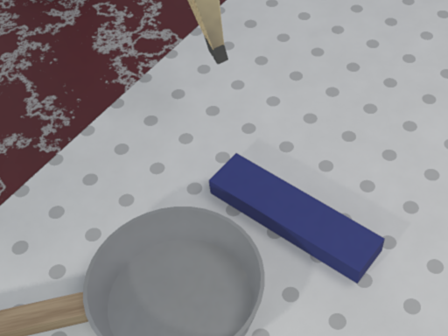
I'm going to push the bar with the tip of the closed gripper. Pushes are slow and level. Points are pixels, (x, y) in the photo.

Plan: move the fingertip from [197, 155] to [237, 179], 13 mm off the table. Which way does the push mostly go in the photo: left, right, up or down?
right

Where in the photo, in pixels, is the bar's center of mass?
[293, 214]

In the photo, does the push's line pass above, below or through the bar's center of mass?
Through it

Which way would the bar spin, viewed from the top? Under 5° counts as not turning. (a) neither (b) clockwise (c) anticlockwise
a
